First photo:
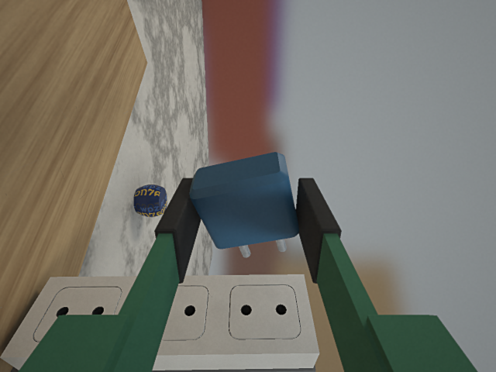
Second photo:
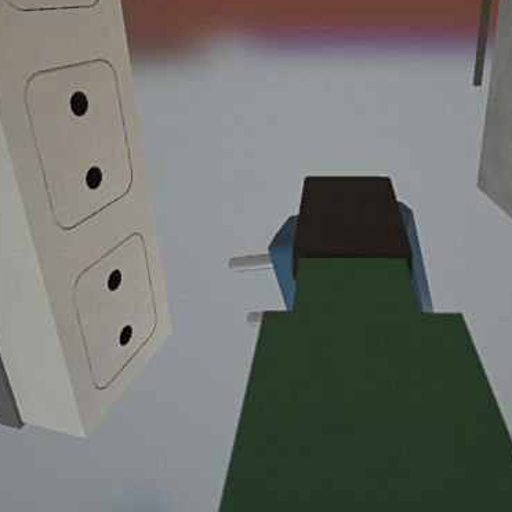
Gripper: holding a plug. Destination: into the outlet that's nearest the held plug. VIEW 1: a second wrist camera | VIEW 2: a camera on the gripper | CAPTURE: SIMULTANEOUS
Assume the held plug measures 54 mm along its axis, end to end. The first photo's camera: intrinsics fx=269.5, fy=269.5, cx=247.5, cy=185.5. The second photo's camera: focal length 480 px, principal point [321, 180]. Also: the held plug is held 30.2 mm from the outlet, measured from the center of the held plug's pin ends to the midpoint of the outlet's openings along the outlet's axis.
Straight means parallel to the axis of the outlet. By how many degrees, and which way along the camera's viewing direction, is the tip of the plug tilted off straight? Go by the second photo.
10° away from the camera
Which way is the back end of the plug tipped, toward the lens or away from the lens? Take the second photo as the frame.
Toward the lens
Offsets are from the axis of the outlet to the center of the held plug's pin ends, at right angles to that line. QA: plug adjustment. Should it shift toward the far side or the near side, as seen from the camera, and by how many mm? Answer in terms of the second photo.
Near side, 12 mm
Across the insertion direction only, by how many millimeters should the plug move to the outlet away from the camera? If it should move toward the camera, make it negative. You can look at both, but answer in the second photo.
-12 mm
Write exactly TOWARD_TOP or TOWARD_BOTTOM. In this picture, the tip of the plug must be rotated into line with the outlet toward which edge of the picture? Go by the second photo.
TOWARD_TOP
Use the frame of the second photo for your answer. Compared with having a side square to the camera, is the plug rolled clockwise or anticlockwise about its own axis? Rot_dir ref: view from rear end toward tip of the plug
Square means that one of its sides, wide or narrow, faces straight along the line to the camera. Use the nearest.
Anticlockwise
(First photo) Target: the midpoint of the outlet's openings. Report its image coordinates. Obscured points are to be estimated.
[263, 309]
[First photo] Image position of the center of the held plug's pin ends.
[264, 251]
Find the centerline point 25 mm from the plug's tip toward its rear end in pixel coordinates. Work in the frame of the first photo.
[253, 219]
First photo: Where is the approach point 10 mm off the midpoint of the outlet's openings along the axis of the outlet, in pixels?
[264, 300]
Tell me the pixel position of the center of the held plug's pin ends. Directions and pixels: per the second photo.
[240, 292]
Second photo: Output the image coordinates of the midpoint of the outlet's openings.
[120, 308]
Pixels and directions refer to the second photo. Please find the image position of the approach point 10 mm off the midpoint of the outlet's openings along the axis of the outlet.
[151, 313]
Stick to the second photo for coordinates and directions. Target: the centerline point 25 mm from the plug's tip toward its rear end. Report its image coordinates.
[318, 286]
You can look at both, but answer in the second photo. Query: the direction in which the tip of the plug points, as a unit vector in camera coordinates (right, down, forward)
[-0.93, 0.14, 0.33]
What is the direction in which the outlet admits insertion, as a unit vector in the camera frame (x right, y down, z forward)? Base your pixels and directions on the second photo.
[-0.97, -0.09, 0.24]
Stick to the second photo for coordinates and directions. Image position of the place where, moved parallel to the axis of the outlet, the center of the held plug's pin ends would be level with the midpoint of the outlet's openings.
[151, 279]
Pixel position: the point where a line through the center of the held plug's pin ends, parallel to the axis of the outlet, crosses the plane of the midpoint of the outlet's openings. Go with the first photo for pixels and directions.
[262, 283]
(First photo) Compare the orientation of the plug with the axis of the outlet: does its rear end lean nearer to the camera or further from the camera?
Nearer
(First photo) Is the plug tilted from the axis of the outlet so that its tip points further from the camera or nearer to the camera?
Further
